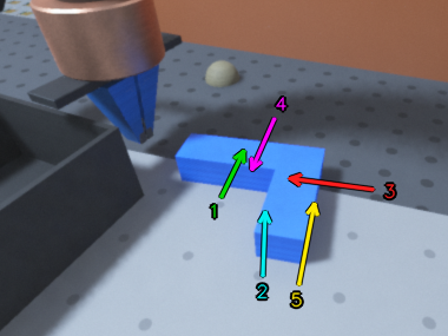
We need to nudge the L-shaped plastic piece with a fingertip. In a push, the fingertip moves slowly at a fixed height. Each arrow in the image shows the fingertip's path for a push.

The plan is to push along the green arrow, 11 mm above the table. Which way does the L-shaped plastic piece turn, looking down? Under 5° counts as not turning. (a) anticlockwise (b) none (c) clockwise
c
